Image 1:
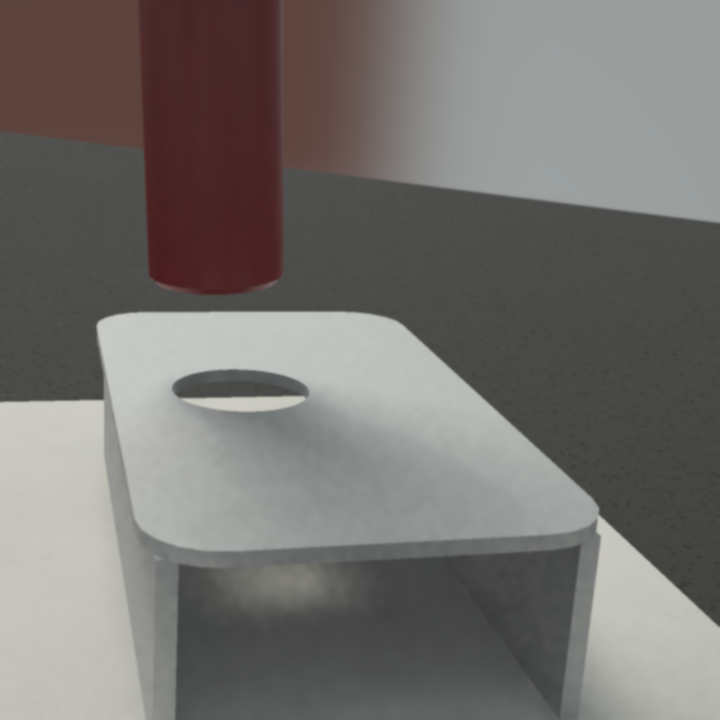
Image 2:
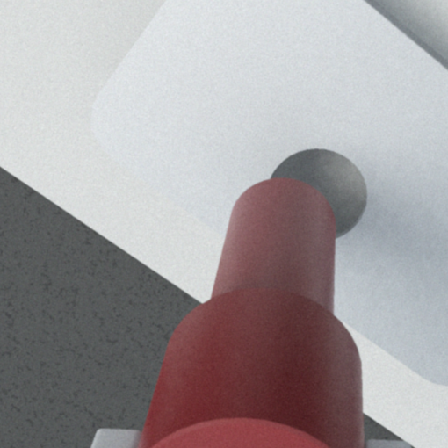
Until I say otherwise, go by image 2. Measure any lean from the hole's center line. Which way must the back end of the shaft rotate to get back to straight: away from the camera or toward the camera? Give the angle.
Toward the camera, 3°
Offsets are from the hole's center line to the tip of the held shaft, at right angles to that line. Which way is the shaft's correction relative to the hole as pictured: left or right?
Right
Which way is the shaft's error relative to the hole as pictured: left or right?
Left
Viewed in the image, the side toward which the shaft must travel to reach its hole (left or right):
Right
